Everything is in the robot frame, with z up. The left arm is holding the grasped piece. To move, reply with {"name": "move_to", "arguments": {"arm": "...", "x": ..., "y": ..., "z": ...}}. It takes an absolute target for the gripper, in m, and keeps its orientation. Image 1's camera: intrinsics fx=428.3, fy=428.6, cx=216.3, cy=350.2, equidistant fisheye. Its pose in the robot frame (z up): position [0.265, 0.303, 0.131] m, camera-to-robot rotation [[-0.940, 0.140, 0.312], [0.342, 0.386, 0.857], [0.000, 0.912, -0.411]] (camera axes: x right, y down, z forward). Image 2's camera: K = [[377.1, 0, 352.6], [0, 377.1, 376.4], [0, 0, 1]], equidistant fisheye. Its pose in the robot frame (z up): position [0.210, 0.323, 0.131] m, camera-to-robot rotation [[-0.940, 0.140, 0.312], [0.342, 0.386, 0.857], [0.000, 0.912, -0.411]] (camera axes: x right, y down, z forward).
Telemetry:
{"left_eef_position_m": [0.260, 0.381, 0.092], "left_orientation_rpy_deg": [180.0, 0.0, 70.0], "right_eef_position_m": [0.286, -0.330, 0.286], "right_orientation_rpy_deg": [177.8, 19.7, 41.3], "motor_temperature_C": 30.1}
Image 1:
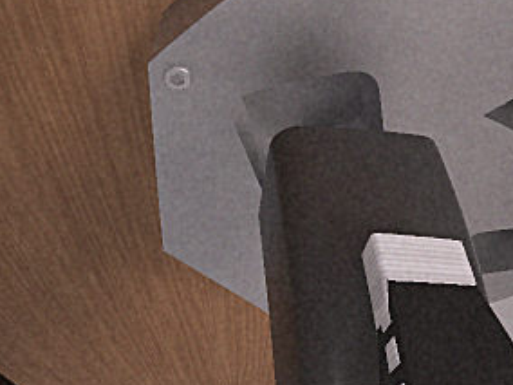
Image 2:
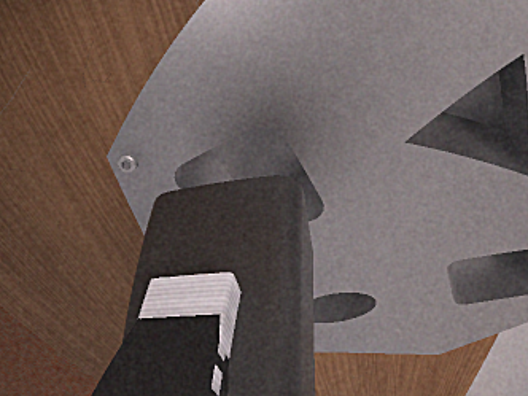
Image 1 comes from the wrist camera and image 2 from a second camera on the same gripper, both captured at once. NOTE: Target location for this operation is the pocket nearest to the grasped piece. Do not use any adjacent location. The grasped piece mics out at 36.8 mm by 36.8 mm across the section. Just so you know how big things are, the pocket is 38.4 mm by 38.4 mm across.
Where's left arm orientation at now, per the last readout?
[180.0, 0.0, 70.0]
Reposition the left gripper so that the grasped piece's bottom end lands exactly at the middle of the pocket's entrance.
{"name": "move_to", "arguments": {"arm": "left", "x": 0.264, "y": 0.385, "z": 0.069}}
